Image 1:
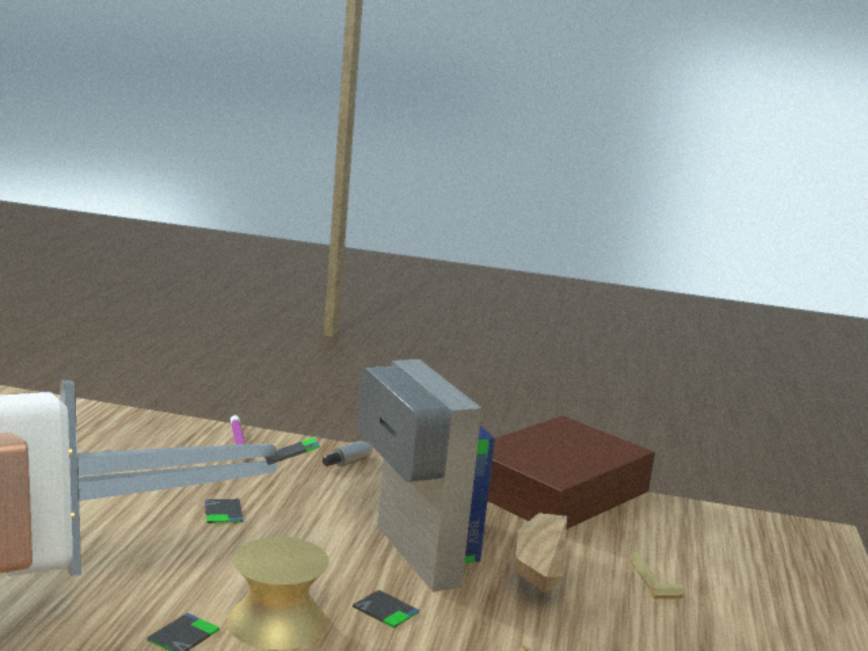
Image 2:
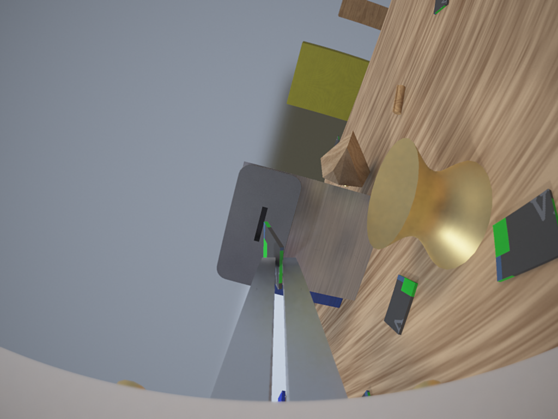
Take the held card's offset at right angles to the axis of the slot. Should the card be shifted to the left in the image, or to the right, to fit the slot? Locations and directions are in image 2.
It should be shifted to the left.
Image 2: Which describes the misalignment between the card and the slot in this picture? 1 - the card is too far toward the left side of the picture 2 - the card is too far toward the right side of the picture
2
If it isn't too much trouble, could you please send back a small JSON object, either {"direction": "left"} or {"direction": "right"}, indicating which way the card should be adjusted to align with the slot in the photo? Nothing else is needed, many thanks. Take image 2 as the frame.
{"direction": "left"}
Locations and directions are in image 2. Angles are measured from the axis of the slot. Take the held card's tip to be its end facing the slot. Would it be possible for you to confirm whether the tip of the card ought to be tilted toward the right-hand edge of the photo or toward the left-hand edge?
It ought to be tilted toward the right-hand edge.
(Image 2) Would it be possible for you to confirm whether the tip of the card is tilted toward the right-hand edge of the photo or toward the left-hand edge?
It is tilted toward the left-hand edge.
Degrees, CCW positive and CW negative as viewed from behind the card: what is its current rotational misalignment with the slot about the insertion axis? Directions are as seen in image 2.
14.9°
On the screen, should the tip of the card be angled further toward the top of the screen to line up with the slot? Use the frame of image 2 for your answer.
No
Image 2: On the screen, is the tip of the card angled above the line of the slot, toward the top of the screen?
Yes
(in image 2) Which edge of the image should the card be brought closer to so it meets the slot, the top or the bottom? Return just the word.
top
